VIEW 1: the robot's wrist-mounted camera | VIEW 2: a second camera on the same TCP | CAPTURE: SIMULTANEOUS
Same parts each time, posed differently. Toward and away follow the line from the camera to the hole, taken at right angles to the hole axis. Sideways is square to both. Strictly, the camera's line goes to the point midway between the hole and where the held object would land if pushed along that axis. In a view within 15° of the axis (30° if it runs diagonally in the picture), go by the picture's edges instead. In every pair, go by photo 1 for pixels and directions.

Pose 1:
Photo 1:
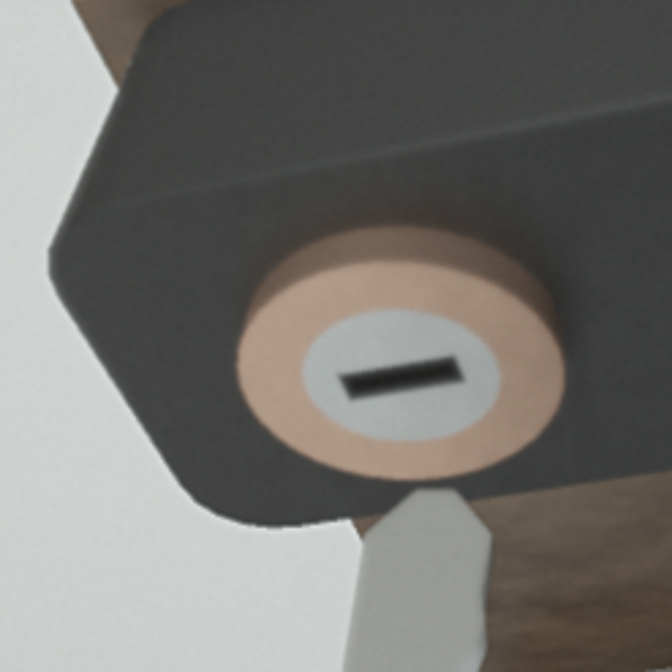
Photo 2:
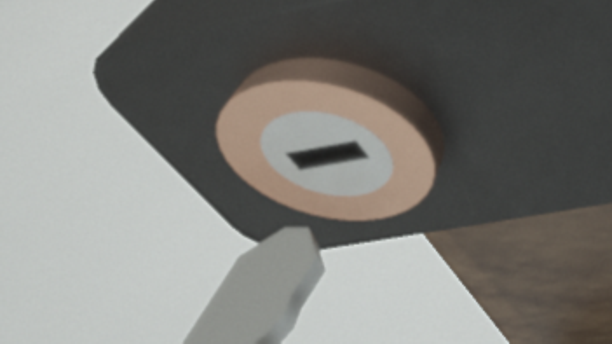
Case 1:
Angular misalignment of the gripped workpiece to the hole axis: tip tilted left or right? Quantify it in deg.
2.3° right
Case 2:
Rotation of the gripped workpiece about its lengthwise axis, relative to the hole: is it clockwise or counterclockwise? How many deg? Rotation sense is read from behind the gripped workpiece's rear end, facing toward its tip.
10.4° clockwise
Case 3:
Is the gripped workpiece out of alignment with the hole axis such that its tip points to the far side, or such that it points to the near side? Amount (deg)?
0.3° to the far side
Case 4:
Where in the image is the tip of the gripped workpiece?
x=437, y=502
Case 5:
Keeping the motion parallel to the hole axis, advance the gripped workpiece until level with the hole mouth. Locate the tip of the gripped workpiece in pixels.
x=447, y=356

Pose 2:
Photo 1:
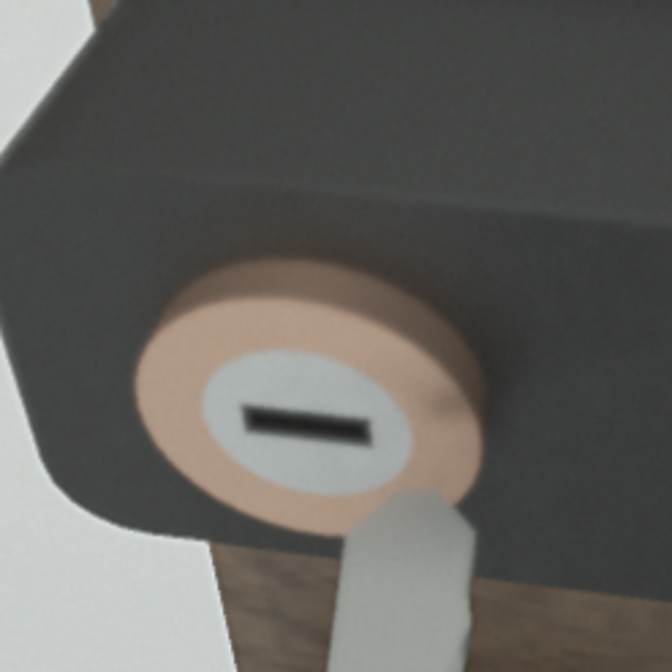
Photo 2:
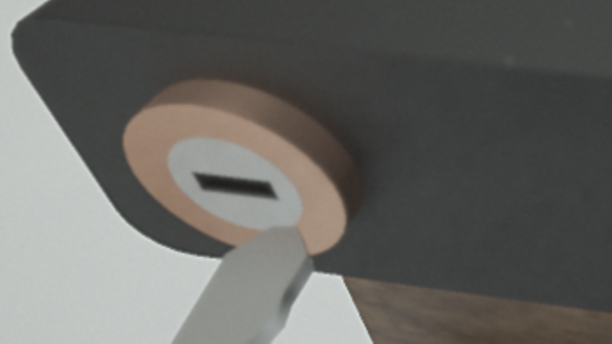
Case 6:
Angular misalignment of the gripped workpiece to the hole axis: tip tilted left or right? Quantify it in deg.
8.0° left
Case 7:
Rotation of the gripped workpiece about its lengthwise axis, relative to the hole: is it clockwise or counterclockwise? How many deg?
0.0°
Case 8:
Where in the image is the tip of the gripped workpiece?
x=418, y=499
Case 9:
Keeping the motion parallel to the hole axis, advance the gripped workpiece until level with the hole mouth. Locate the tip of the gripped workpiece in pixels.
x=431, y=447

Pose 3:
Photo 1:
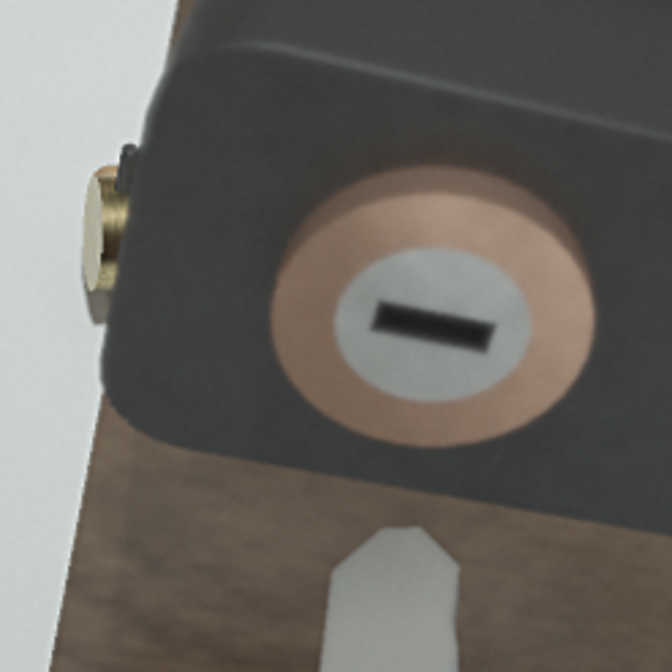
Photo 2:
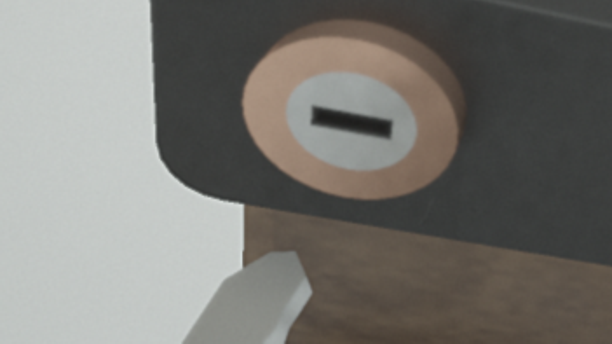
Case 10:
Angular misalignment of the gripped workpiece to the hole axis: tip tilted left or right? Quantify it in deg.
0.0°
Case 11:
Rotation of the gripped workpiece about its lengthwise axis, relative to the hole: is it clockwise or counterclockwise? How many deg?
16.4° counterclockwise
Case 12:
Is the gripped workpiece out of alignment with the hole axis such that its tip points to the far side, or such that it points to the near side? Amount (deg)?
0.0°
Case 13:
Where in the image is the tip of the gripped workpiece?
x=402, y=541
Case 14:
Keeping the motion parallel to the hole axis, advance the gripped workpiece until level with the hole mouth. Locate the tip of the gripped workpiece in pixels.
x=412, y=382

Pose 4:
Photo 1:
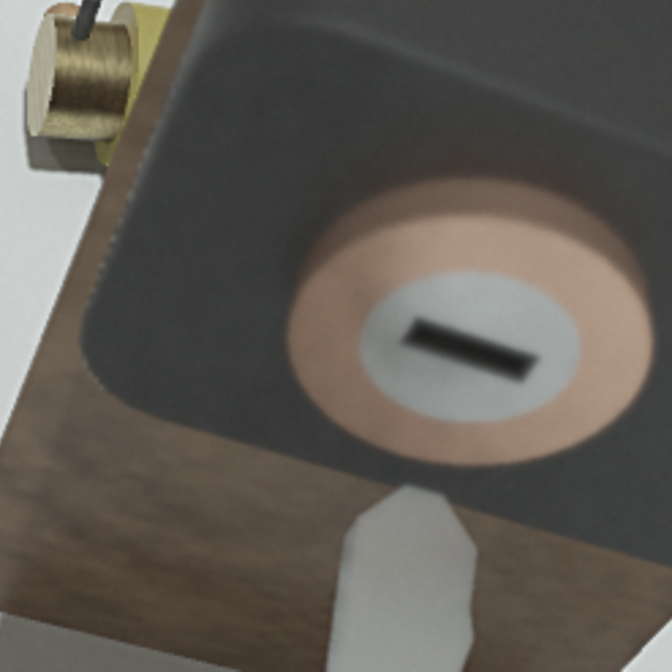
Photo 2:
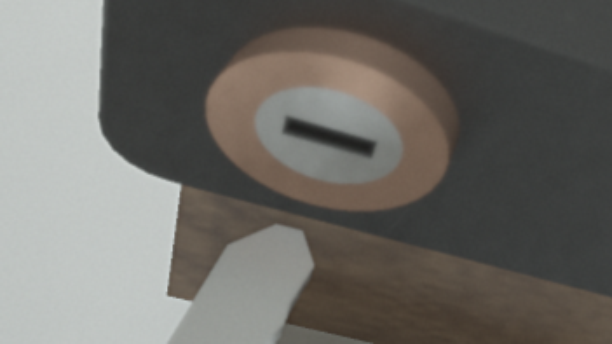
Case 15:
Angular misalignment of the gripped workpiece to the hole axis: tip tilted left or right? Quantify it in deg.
0.0°
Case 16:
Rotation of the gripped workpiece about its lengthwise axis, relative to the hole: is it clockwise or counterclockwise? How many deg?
1.1° counterclockwise
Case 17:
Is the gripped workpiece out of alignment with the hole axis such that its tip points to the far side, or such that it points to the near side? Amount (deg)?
0.0°
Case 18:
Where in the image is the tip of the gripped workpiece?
x=417, y=501
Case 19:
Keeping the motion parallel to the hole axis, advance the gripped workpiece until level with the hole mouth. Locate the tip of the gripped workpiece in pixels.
x=424, y=417

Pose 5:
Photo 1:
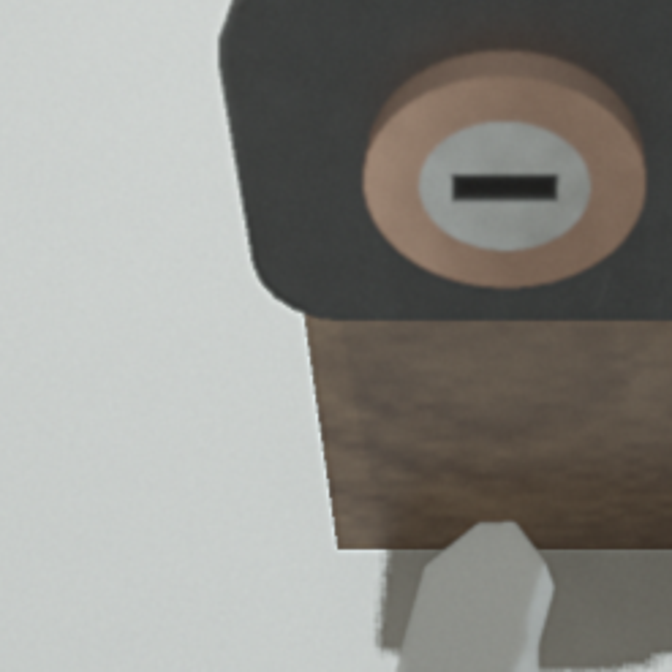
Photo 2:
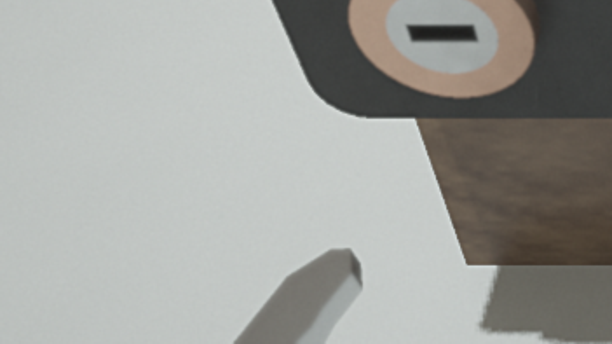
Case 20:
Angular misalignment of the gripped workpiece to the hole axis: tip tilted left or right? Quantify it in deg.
10.0° right
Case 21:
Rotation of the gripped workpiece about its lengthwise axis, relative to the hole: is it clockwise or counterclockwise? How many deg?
15.7° counterclockwise
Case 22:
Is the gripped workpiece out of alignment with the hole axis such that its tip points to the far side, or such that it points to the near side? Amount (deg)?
5.4° to the far side
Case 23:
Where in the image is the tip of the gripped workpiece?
x=501, y=535
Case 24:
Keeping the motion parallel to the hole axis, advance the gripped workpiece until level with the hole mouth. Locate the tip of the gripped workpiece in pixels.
x=508, y=204

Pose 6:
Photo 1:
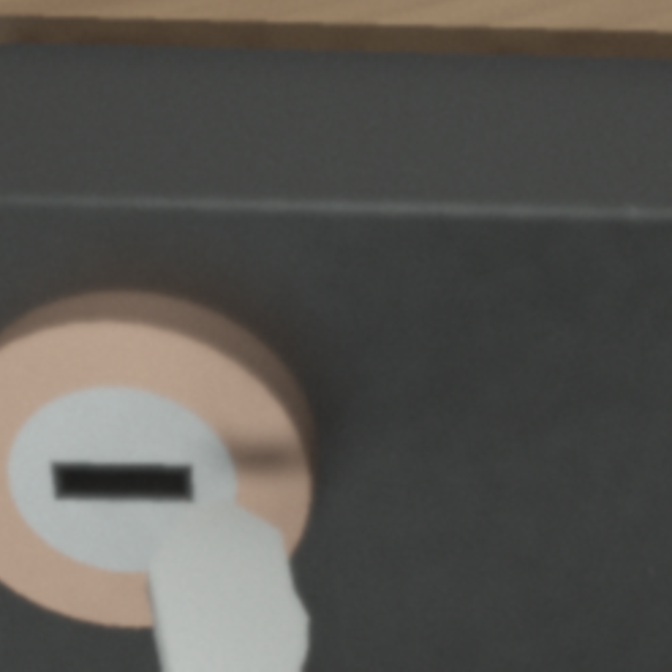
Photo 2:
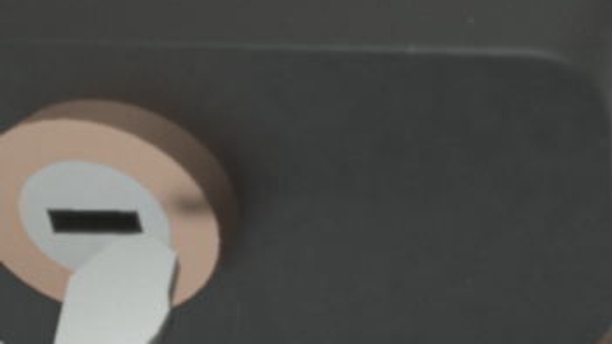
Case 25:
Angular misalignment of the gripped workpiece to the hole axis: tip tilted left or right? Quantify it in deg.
29.2° left
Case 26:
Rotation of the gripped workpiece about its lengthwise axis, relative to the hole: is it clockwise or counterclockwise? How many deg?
7.1° clockwise
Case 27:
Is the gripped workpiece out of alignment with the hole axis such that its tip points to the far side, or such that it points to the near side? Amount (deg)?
8.1° to the near side
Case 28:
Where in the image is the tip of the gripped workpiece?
x=205, y=514
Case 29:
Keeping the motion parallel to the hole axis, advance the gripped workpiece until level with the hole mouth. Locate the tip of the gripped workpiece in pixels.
x=215, y=482
